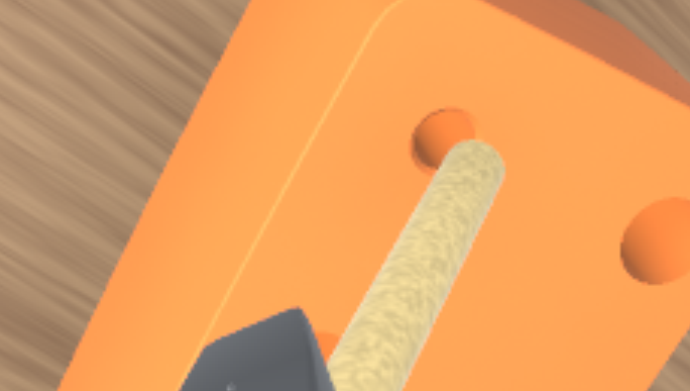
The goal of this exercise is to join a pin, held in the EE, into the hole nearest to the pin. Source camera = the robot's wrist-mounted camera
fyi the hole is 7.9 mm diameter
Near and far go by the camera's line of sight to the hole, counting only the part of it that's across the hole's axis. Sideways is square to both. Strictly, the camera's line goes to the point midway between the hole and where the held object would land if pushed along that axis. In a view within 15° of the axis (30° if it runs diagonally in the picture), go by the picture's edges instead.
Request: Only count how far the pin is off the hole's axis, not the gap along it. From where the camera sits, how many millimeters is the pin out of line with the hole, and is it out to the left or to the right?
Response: 1.0 mm, to the right
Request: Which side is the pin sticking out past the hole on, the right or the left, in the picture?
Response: right
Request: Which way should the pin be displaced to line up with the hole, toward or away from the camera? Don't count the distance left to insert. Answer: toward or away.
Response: toward
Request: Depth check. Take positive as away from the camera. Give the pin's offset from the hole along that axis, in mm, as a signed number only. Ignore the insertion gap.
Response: +2.7
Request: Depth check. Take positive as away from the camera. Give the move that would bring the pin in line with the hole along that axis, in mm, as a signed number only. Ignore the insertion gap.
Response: -2.7
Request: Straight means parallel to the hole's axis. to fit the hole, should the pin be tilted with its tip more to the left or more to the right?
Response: left
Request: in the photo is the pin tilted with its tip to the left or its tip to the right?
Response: right
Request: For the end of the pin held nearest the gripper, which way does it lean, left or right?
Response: left
